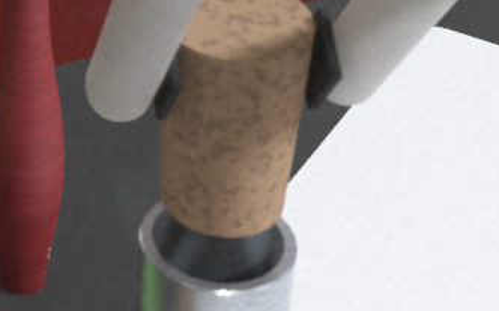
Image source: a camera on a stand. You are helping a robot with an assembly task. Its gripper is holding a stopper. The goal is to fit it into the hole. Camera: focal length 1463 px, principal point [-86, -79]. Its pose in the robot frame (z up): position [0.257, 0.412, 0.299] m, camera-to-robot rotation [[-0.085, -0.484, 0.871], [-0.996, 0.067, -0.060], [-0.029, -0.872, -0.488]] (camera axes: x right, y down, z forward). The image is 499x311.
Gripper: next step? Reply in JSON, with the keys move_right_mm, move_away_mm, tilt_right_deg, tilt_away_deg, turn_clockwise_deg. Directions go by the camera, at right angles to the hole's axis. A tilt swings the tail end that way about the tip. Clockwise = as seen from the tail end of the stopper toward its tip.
{"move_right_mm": 0.0, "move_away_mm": -0.1, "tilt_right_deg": 0, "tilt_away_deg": 0, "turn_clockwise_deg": 0}

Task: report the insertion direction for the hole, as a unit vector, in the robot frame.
[0.00, 0.00, -1.00]

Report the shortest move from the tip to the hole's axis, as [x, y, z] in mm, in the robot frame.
[-0.1, 0.1, 0.0]

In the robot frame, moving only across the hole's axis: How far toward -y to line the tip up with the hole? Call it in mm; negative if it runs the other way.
-0.1

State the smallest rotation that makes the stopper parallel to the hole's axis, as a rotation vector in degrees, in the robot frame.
[0, 0, 0]
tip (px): [221, 196]
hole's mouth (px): [217, 237]
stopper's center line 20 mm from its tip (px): [231, 95]
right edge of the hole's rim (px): [284, 246]
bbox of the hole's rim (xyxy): [151, 195, 284, 283]
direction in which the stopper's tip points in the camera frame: [0.03, 0.87, 0.49]
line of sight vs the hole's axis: 49°
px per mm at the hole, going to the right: 6.2
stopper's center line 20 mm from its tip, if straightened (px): [231, 95]
